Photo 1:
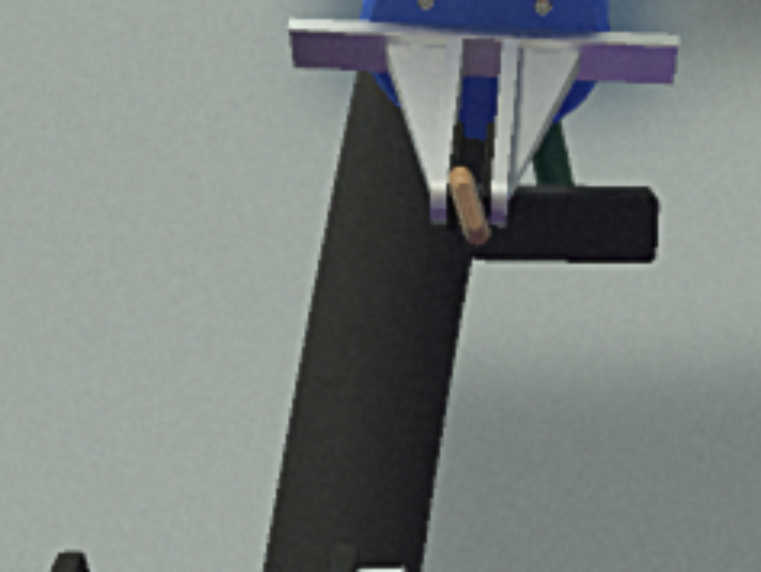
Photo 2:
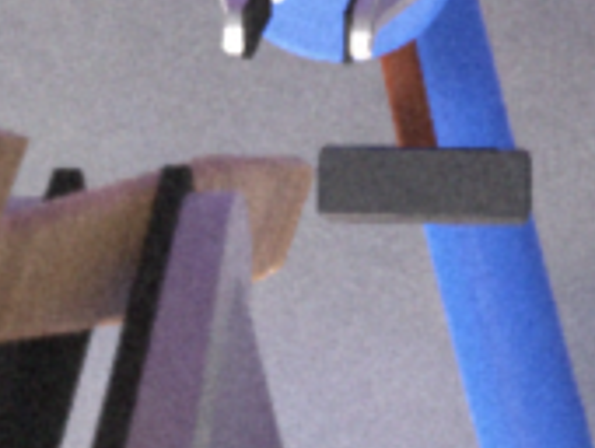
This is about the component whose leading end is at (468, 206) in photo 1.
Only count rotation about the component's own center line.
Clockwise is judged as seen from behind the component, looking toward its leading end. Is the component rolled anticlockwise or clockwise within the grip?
clockwise

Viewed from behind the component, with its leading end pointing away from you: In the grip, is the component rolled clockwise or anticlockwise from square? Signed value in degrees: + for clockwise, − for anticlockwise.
20

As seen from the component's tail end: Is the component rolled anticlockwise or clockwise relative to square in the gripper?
clockwise

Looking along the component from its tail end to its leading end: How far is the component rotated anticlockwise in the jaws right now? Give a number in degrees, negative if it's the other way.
-20
